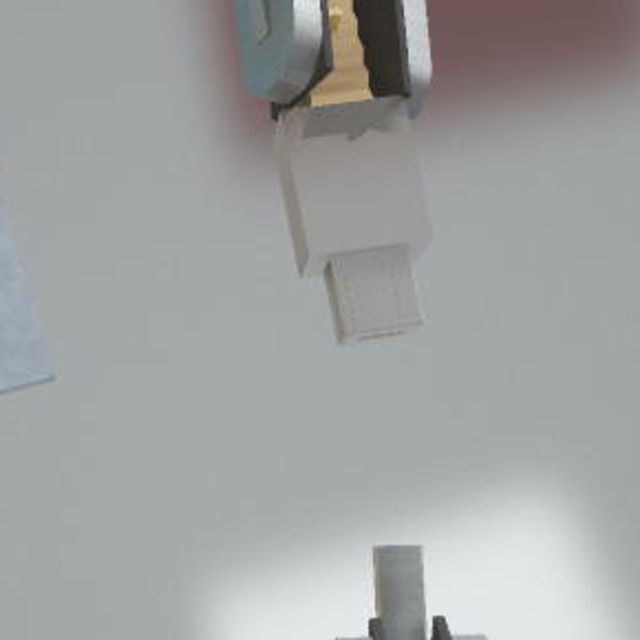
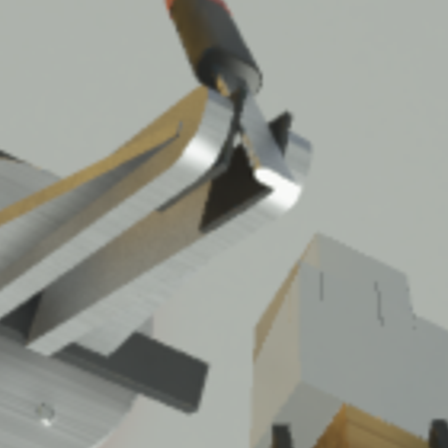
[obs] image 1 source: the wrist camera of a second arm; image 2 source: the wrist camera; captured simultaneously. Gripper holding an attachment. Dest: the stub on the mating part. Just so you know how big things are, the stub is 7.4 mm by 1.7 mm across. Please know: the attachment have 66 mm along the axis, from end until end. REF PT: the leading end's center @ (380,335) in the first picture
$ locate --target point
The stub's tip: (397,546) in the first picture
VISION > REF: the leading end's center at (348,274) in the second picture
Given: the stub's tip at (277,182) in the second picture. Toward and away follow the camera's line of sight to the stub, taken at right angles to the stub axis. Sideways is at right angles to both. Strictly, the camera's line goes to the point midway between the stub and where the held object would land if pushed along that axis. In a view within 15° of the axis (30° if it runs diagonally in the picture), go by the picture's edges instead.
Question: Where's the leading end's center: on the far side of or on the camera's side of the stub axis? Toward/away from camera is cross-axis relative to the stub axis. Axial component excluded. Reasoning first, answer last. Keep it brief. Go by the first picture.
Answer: The first picture: leading end at (380,335), stub at (397,546)
The second picture: leading end at (348,274), stub at (277,182)
Let g be the gap along the axis, d the offset away from the first picture's camera, and s the offset to the right in the first picture
s ≈ -0.8 mm
In the first picture it looks 34.0 mm out along the axis: 0.99 g - 0.13 d = 34.0
In the second picture it looks 3.2 mm across the axis (right is positive): 0.9 d + 0.43 s = 3.2
Solving: g = 34.9 mm, d = 3.9 mm
Final answer: far side
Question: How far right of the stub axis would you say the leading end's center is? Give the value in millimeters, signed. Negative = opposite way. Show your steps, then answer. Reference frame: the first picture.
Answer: Leading end at (380,335), stub at (397,546)
Gap along the axis ≈ 34.8 mm
Pushed straight on, it lands at (392,549)
Its miss has a component of 5.5 px left
Scale that way ≈ 6.64 px/mm
Offset = 5.5 / 6.64 = 0.8 mm
Final answer: -0.8
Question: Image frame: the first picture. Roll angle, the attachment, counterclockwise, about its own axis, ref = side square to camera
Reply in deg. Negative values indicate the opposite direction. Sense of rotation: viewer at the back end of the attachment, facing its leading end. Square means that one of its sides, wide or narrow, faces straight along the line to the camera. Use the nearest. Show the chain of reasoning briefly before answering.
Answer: Across its leading end, its midline runs from (341,342) to (419,329)
Square to the camera, that would run from (341,344) to (420,326)
So it's rolled about 16° counterclockwise
Final answer: 16
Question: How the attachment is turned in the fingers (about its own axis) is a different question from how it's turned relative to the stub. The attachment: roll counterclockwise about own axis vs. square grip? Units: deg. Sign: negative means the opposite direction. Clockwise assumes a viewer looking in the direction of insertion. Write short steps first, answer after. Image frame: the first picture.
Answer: Across its leading end, its midline runs from (341,342) to (419,329)
Square in the fingers, that would run from (349,336) to (410,335)
So it's rolled about 27° clockwise
Final answer: -27
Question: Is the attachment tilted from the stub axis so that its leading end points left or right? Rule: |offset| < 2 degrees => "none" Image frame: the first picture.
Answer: right
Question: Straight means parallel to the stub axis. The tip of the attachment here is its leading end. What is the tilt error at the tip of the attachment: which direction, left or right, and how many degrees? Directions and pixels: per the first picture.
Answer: Right, 8°
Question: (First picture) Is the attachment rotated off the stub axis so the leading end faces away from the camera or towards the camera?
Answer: away
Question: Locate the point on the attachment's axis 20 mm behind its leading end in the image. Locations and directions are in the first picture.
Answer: (356,216)
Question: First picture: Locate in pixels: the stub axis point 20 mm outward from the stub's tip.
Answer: (390,417)
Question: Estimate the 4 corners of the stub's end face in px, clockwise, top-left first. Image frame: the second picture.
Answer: (260,167), (300,187), (294,196), (254,176)
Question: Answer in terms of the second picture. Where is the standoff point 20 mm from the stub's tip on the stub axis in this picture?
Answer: (306,244)
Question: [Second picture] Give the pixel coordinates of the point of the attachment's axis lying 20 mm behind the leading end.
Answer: (355,364)
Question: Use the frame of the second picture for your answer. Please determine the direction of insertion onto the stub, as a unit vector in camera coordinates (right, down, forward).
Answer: [-0.10, -0.48, 0.87]
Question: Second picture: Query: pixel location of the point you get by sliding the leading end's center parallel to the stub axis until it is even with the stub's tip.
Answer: (291,160)
